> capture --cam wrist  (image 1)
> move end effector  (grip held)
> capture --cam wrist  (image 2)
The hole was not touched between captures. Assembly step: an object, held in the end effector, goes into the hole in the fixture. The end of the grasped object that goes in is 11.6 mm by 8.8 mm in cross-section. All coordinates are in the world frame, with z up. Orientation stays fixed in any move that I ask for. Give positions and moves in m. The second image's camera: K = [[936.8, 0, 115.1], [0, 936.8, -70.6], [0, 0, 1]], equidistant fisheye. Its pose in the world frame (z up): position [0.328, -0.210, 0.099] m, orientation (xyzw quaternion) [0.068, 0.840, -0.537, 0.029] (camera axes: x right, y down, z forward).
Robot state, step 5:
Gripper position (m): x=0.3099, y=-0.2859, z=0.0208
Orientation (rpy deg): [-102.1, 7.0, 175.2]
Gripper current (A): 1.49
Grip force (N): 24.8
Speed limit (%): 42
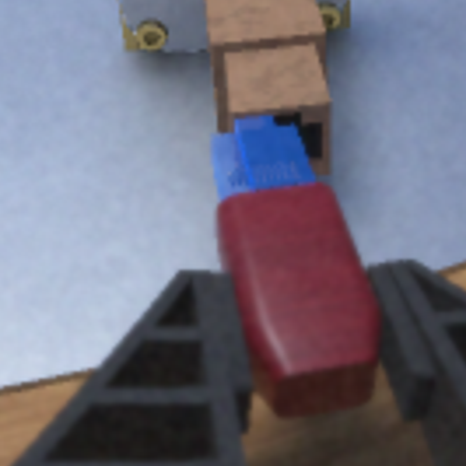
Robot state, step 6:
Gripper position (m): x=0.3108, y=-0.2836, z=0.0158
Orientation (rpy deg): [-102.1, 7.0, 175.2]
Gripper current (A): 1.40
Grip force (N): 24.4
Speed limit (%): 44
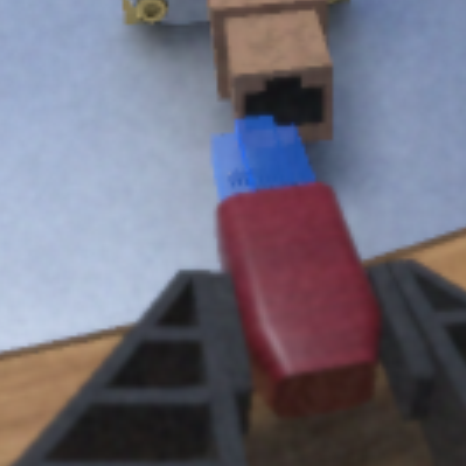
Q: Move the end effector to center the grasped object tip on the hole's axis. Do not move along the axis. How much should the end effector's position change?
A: x=-0.0056, y=0.0006, z=-0.0016
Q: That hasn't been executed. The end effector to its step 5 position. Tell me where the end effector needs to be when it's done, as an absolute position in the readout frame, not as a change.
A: x=0.3099, y=-0.2859, z=0.0208
